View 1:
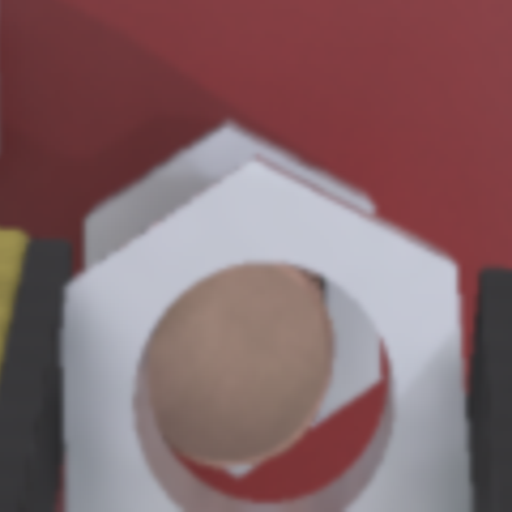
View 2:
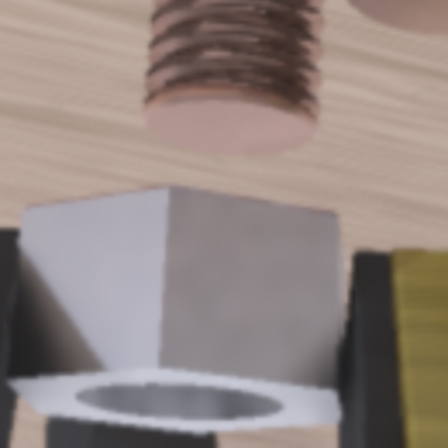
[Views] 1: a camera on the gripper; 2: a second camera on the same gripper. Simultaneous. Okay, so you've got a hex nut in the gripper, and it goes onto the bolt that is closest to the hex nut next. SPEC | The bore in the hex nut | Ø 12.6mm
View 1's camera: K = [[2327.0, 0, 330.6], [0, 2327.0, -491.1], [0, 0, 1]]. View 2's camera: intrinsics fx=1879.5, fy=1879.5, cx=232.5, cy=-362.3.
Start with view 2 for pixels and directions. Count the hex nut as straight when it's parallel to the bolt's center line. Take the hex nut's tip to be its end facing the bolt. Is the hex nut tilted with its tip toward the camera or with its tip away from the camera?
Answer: It's tilted 2° with its tip toward the camera.

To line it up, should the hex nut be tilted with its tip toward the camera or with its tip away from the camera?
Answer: Tilt it 2° with its tip away from the camera.

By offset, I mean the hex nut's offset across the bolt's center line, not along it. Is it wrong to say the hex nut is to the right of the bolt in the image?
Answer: Yes

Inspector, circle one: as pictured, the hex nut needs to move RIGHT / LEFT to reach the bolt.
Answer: Right

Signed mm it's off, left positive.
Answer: 2.1 mm

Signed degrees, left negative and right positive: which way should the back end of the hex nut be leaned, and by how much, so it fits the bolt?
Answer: -2°

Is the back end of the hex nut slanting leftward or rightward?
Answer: It slants rightward.

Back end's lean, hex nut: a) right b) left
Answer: a
